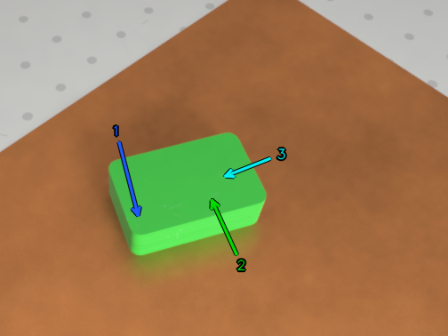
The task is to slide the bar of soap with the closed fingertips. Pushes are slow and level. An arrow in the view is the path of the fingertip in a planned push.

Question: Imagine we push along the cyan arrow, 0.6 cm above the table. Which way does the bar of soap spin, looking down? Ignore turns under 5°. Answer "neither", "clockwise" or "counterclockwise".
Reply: neither
